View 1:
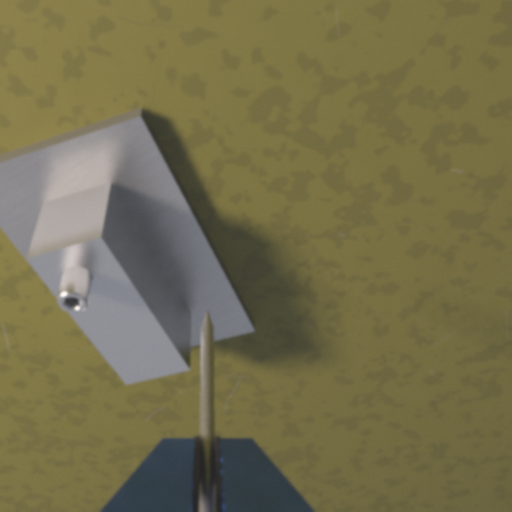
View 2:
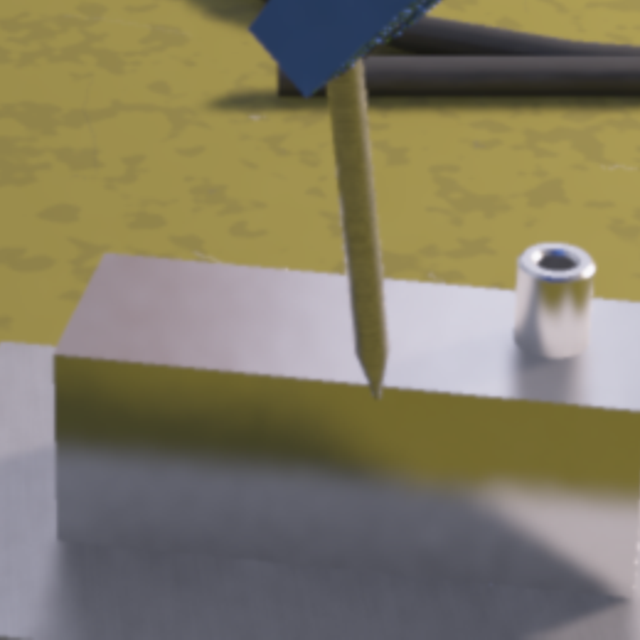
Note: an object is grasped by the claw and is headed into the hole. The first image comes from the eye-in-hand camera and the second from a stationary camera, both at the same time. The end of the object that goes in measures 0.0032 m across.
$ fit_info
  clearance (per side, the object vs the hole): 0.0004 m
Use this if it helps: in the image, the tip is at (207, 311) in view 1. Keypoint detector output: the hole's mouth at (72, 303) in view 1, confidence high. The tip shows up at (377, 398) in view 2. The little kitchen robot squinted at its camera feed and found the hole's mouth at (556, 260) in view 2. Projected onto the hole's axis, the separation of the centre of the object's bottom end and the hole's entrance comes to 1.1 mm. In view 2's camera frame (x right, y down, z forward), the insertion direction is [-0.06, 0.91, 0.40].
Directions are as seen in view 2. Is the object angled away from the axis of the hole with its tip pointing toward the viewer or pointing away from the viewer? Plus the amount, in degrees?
3° toward
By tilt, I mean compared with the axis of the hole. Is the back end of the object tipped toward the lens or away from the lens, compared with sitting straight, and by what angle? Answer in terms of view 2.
Away from the lens, 3°
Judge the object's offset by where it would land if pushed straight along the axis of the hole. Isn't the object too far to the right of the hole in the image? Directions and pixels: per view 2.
No
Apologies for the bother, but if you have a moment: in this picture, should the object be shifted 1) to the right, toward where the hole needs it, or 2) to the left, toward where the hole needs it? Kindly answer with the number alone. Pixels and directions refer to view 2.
1
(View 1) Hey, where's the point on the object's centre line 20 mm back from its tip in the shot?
(207, 384)
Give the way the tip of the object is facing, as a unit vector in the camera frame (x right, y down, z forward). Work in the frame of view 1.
[0.00, -0.74, 0.68]
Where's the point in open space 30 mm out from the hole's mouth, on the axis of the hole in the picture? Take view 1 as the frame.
(50, 409)
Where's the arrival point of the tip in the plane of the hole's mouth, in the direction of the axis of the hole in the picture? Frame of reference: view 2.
(376, 408)
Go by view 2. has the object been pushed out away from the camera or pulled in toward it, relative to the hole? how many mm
pulled in toward the camera, 30 mm
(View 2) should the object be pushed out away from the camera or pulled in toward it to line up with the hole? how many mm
pushed out away from the camera, 30 mm
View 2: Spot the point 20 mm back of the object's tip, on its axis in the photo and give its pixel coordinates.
(356, 197)
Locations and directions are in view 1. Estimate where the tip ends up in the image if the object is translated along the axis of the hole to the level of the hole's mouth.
(207, 307)
